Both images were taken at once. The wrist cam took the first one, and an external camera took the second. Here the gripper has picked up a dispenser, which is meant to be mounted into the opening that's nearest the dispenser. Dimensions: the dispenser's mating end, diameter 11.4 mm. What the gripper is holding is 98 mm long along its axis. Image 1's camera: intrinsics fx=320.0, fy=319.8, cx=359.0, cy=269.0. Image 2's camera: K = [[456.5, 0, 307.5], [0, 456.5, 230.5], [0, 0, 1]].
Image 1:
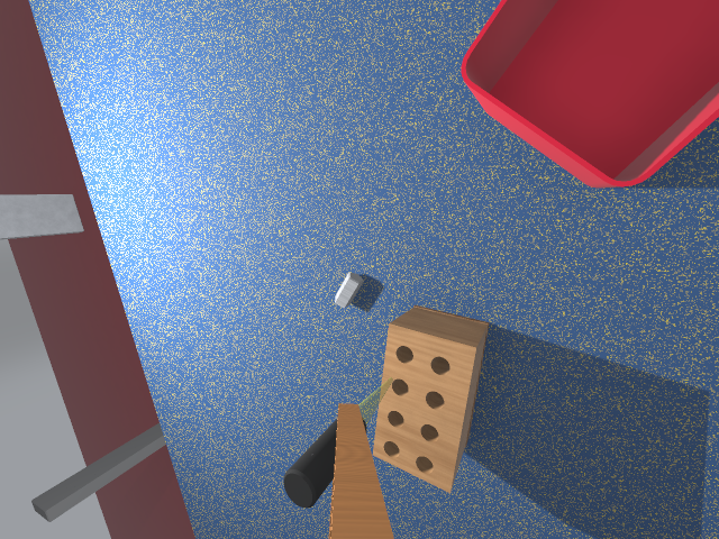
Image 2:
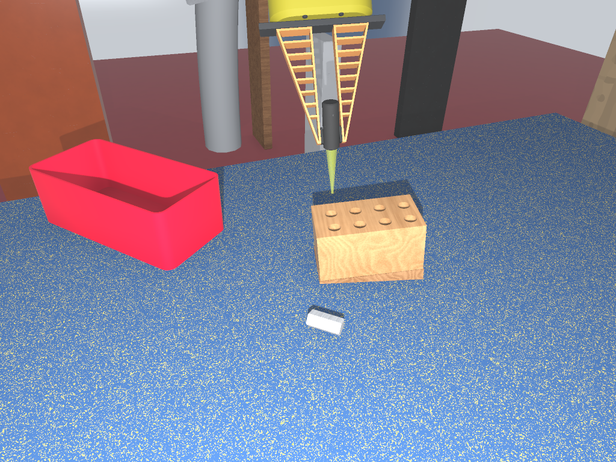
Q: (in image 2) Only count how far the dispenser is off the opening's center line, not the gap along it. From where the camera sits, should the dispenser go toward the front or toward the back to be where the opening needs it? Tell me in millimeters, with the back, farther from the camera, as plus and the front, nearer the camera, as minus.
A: -6.2 mm
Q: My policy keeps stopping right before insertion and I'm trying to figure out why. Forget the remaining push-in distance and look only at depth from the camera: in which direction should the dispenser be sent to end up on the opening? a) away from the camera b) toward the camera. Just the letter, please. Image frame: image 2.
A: b
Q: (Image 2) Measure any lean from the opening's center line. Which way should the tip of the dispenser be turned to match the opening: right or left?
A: Right
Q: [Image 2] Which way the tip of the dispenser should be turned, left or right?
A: It should be turned to the right.
